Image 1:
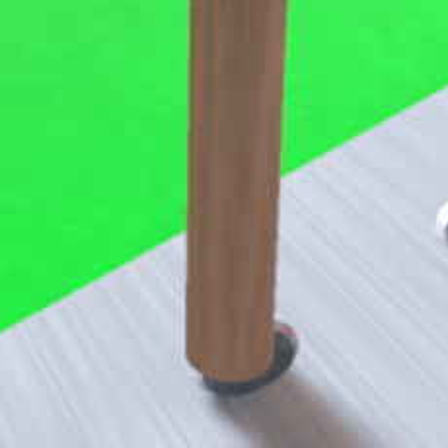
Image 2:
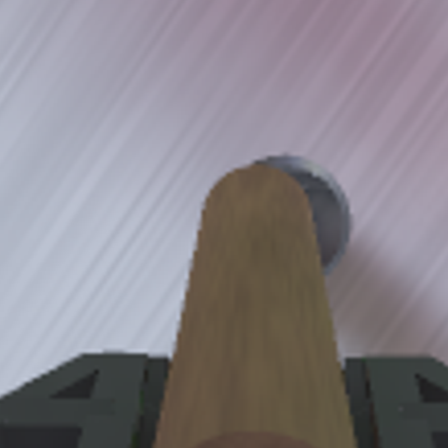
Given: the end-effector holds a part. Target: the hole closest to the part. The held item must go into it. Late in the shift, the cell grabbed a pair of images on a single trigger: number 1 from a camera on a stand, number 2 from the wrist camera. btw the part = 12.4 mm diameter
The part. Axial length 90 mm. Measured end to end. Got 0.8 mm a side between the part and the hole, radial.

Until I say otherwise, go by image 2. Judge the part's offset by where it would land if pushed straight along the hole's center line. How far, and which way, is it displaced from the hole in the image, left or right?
2 mm left
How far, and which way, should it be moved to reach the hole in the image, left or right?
2 mm right
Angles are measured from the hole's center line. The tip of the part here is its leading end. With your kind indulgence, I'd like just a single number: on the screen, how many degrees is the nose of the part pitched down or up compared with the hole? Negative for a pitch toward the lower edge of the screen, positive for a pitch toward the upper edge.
+17°
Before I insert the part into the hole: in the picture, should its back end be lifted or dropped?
Lifted
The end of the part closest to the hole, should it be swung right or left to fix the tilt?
It should be swung right.
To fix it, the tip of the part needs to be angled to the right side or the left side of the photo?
It needs to be angled to the right side.
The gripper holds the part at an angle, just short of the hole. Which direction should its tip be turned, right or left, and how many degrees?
Right, 13 degrees
